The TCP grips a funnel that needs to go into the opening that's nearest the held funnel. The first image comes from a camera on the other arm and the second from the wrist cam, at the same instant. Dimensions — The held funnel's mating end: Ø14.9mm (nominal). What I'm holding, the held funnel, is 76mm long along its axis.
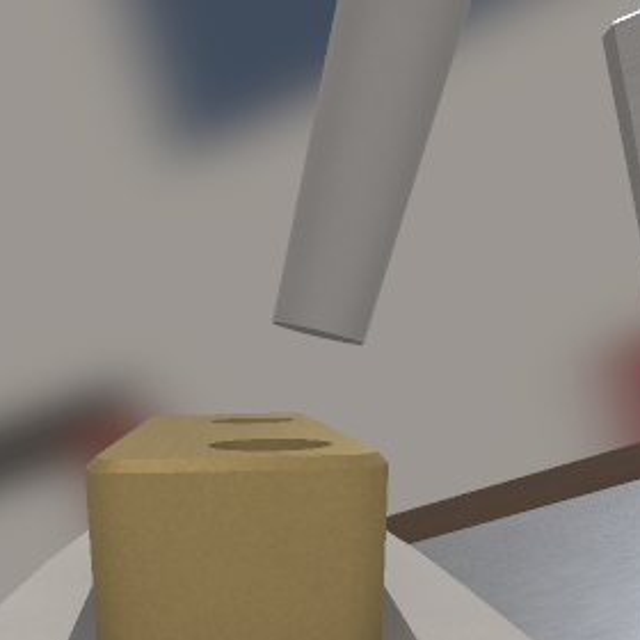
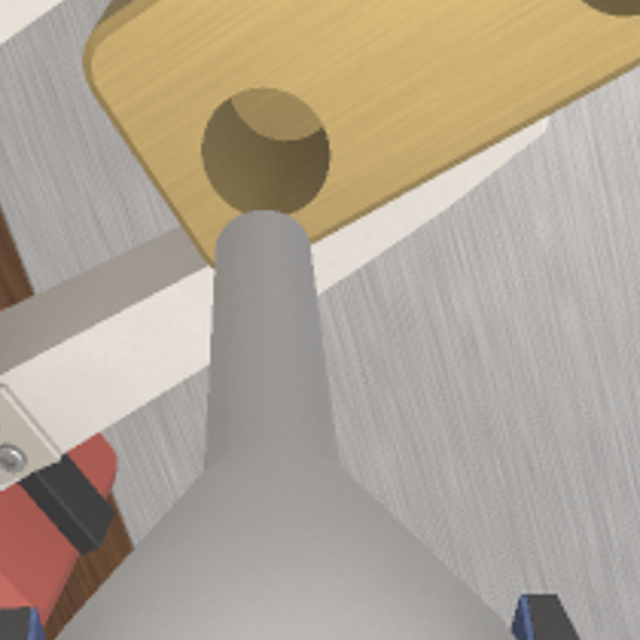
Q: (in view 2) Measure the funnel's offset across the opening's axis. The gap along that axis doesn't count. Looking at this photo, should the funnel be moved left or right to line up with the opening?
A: It should be moved left.
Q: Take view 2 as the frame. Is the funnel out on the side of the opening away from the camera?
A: Yes
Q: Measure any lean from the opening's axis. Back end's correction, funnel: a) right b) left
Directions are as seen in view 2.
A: b
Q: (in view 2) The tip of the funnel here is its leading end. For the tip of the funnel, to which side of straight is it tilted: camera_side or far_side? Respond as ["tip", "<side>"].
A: ["tip", "camera_side"]
